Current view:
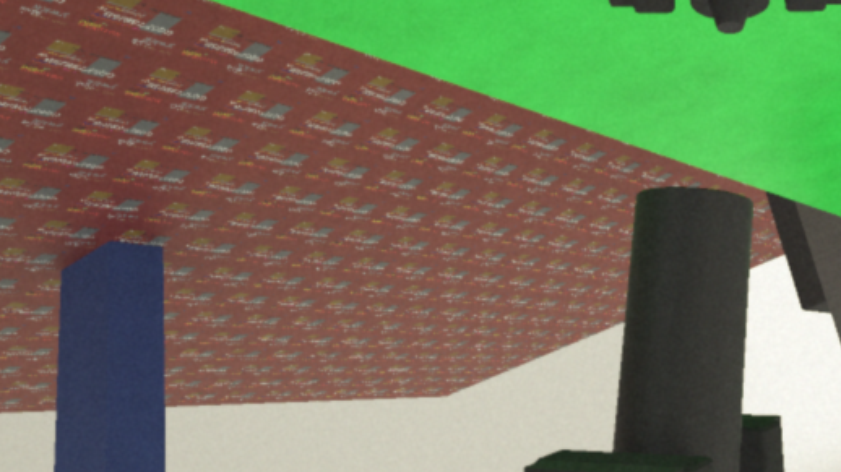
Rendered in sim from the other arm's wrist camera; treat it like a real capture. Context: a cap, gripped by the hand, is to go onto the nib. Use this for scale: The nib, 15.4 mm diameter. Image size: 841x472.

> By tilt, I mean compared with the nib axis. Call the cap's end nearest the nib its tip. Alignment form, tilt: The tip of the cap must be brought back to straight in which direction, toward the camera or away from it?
The tip must be brought back 6° away from the camera.
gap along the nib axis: 29.5 mm
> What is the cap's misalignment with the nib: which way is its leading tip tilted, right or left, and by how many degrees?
Right, 4 degrees
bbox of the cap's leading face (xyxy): [636, 186, 753, 209]
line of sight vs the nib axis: 63°
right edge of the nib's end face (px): (743, 28)
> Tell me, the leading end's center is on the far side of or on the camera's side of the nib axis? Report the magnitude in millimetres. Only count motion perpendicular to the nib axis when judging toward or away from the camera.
2.2 mm to the far side
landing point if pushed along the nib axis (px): (695, 33)
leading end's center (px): (694, 198)
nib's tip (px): (730, 28)
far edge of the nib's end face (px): (729, 34)
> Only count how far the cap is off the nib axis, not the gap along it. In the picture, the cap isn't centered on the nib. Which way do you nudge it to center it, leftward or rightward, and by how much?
Rightward, 5.9 mm
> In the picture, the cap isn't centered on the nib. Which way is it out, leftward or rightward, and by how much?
Leftward, 5.9 mm
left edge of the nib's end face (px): (716, 28)
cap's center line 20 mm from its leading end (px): (685, 326)
